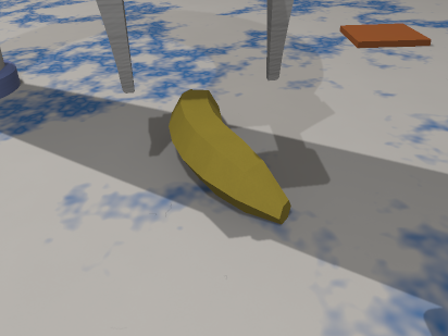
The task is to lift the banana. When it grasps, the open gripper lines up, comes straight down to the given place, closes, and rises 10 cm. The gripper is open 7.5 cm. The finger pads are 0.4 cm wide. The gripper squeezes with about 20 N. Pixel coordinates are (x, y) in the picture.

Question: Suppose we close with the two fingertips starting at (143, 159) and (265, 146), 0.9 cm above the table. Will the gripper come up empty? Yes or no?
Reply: No
